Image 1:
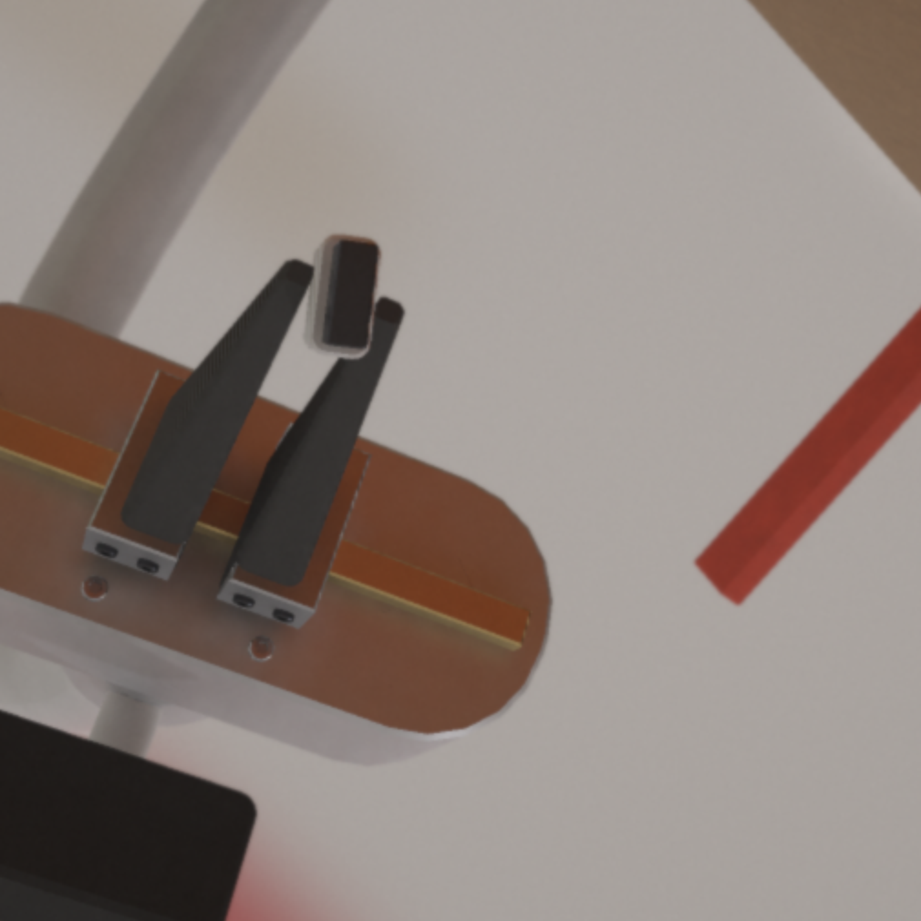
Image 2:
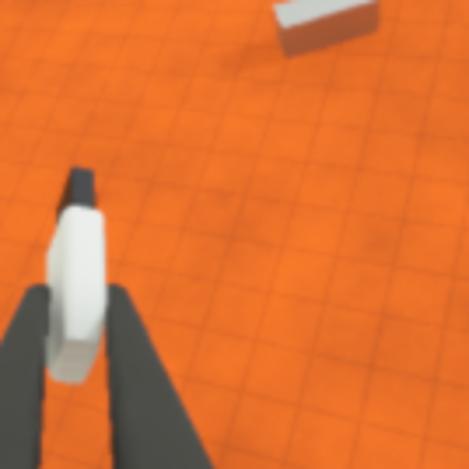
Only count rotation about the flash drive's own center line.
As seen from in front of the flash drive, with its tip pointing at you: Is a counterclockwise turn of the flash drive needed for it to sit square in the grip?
no

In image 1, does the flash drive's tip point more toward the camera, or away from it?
toward

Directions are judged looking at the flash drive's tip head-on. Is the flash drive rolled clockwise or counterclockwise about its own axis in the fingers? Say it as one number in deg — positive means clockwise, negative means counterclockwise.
-15.6

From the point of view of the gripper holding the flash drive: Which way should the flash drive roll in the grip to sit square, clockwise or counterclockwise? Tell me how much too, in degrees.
counterclockwise, 15.6°

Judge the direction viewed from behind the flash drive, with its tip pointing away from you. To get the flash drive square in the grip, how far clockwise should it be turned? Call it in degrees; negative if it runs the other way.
-15.6
